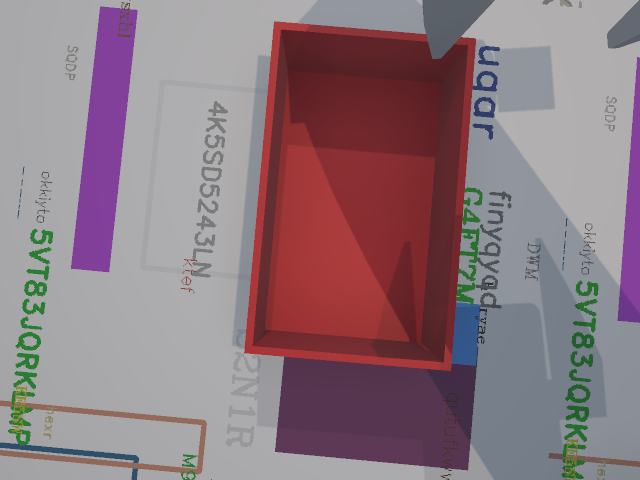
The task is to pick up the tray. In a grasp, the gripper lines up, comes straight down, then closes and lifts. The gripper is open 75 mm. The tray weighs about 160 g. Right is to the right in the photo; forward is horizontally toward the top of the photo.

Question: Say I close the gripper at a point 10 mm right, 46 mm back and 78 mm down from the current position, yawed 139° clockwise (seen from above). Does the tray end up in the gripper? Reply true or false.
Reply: false
